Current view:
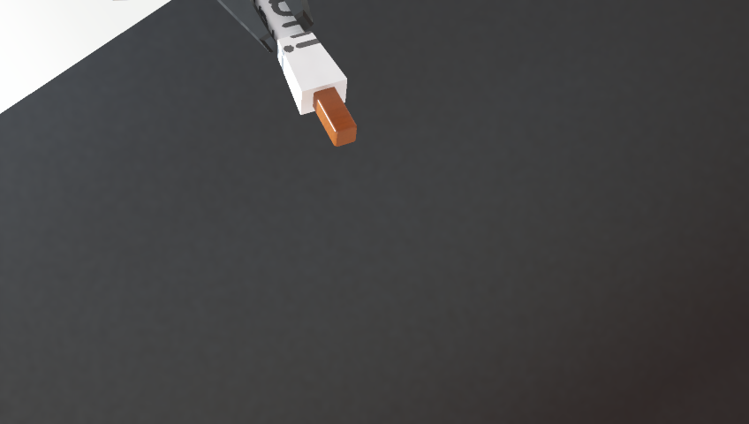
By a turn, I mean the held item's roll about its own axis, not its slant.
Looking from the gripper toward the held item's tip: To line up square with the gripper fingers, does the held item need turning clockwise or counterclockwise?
clockwise
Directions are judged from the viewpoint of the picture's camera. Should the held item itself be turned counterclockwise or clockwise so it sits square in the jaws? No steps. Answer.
counterclockwise
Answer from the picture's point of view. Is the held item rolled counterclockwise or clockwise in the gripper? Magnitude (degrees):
27° clockwise
